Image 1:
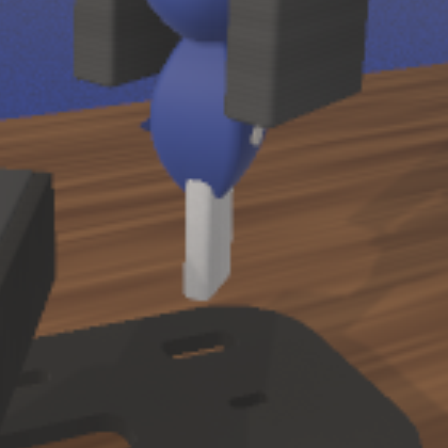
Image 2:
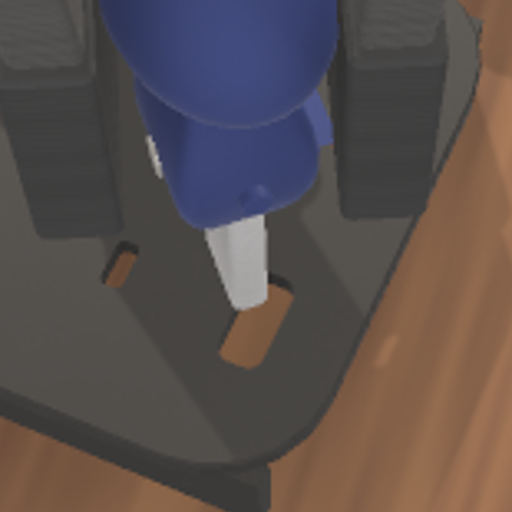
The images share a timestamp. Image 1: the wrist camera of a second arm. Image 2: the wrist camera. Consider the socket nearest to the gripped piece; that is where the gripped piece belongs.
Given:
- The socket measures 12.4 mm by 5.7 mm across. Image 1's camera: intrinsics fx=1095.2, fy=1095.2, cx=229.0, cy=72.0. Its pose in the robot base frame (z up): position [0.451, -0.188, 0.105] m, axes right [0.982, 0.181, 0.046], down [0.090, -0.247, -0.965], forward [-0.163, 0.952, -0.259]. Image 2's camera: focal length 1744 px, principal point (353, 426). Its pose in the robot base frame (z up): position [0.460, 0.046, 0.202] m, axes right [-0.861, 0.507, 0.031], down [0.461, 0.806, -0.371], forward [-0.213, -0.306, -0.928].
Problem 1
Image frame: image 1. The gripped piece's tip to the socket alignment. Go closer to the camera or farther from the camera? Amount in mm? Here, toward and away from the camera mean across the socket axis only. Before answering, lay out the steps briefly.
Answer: Image 1: leading end at (207, 284), socket at (199, 344)
Image 2: leading end at (236, 267), socket at (256, 319)
Let g be the gap along the axis, d the offset away from image 1's camera, and s the offset to the right in image 1
s ≈ 0.9 mm
In image 1 it looks 9.1 mm out along the axis: 0.87 g + 0.48 d = 9.1
In image 2 it looks 5.8 mm out along the axis: 0.43 g - 0.72 d - 0.55 s = 5.8
Solving: g = 11.5 mm, d = -1.9 mm
Answer: 1.9 mm farther
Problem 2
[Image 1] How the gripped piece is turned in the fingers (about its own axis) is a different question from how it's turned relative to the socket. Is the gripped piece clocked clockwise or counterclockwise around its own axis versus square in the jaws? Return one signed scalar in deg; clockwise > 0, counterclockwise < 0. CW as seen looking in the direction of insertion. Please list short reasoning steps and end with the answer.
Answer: Across its leading end, its midline runs from (195, 282) to (219, 287)
Square in the fingers, that would run from (197, 281) to (217, 288)
So it's rolled about 15° counterclockwise
Answer: -15
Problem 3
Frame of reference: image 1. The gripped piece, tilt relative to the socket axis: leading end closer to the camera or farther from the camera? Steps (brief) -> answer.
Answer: Leading end at (207, 284)
30 mm back along its center line: (212, 102)
If it were straight, that would be at (215, 101)
The difference has a component of 1.5 px closer to the camera
At about 1.92 px/mm, that's 1.5 / 1.92 = 0.8 mm
Its top leans asin(0.8 / 30) = 2° that way, so its leading end points farther from the camera
Answer: farther
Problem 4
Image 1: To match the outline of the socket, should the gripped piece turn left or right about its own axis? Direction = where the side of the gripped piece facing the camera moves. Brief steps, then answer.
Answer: Across its leading end, its midline runs from (195, 282) to (219, 287)
Matched to the socket, that would run from (202, 279) to (213, 290)
So it's rolled about 44° right
Answer: left
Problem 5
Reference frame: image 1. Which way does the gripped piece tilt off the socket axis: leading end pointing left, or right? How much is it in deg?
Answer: 1° right
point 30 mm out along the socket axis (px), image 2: (250, 192)
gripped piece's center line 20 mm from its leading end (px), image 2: (229, 171)
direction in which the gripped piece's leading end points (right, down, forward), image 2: [-0.03, 0.40, 0.92]
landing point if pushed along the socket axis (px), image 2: (239, 312)
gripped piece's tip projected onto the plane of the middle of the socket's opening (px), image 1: (204, 350)
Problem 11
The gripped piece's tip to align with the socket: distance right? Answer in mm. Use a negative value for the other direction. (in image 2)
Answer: 1.9
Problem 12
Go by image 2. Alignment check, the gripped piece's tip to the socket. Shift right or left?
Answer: right
